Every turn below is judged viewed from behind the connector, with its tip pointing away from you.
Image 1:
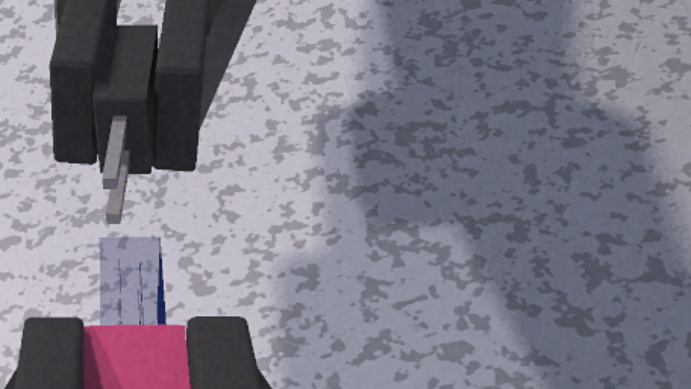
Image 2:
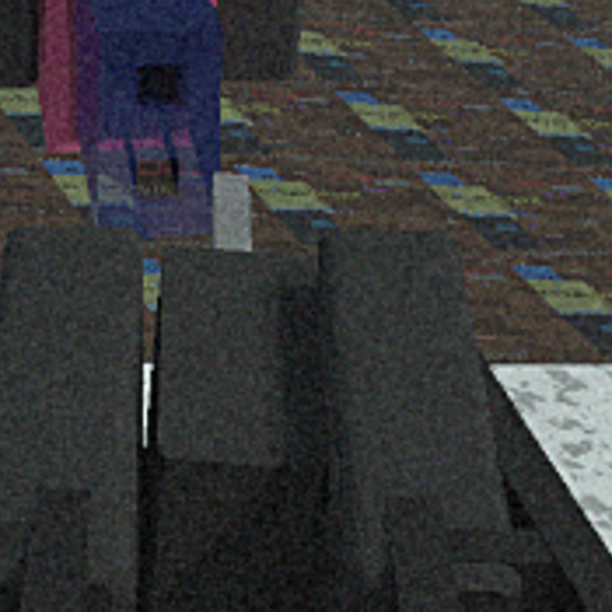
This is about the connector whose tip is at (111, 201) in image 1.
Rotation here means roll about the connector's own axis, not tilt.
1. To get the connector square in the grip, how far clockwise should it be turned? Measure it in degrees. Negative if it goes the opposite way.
-4
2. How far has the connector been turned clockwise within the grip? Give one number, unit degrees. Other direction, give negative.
4
